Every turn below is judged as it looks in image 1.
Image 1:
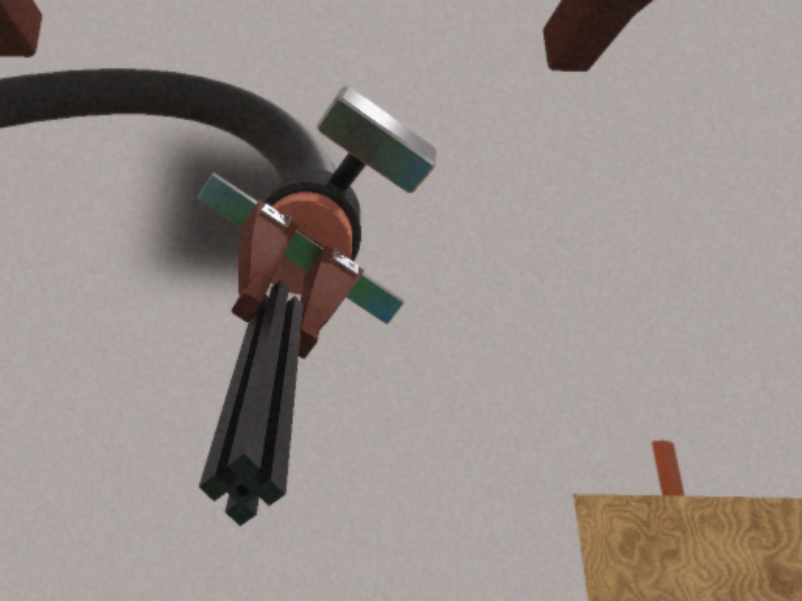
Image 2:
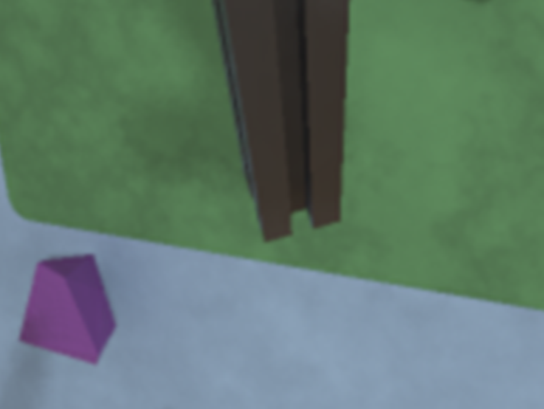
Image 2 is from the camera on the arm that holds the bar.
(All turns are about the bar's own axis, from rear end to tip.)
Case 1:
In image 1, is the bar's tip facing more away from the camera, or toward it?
Toward

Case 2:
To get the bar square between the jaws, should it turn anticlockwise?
Yes

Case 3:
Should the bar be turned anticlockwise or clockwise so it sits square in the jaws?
Anticlockwise
